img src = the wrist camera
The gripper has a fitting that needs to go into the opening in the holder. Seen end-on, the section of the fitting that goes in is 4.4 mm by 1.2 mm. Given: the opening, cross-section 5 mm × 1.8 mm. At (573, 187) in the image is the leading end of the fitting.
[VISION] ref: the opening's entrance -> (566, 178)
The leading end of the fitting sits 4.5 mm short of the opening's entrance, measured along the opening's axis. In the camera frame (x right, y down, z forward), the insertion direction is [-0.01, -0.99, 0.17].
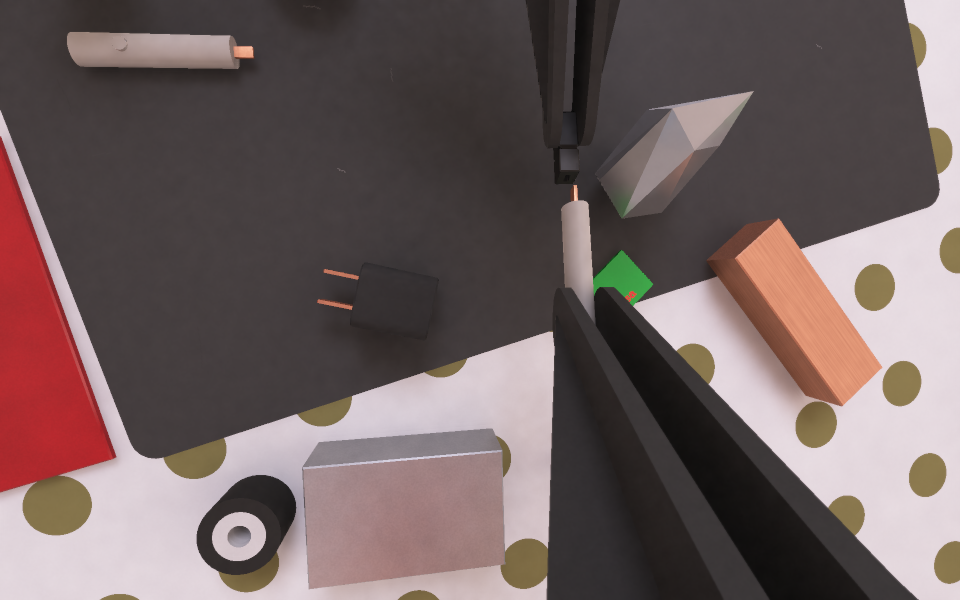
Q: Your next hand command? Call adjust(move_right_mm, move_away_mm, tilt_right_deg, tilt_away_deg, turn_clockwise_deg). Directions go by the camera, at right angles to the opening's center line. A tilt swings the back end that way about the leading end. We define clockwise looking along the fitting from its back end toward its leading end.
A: adjust(-2.1, 1.0, 0, 0, -3)
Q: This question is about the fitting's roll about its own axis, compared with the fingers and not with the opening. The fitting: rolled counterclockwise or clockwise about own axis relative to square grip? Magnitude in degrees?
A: Can't tell exactly from this view: probably between 7° clockwise and 29° counterclockwise. A closer look or another angle would help.
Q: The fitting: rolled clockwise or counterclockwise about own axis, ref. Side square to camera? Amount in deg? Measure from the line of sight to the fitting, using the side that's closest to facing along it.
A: Hard to tell from this view: probably between 38° clockwise and 1° clockwise. A closer look or another angle would help.
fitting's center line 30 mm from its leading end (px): (578, 270)
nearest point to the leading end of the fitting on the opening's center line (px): (567, 189)
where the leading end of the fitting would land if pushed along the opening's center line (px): (572, 176)
